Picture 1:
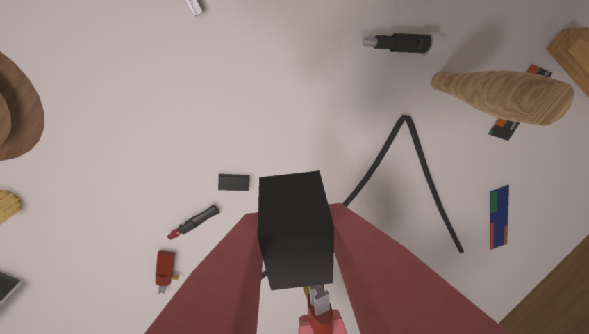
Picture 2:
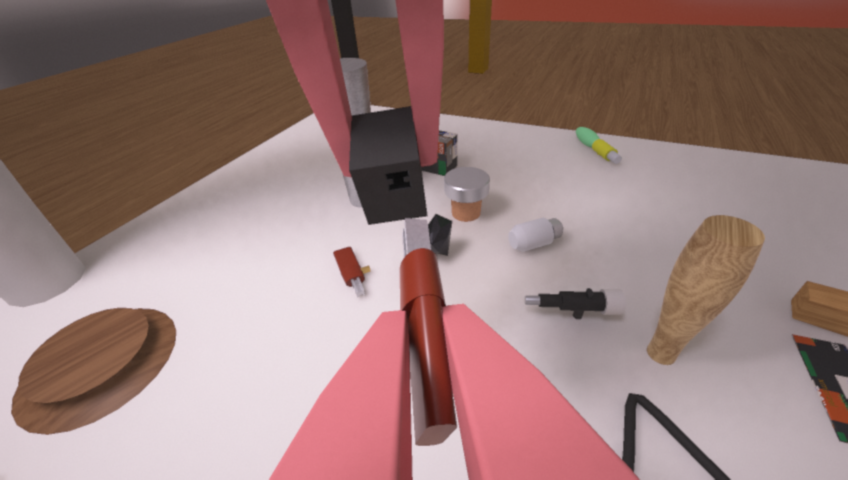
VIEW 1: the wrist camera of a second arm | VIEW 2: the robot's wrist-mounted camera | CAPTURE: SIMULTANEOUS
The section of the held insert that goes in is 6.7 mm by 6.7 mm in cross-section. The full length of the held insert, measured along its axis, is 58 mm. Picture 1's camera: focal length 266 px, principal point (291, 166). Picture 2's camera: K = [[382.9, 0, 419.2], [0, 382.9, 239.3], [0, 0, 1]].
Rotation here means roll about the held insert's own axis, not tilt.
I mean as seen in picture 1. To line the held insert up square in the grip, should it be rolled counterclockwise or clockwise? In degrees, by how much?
13° clockwise

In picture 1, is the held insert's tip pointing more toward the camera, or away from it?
Toward

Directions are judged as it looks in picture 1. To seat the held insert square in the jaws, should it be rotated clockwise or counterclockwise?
Clockwise

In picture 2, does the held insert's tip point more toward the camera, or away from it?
Away
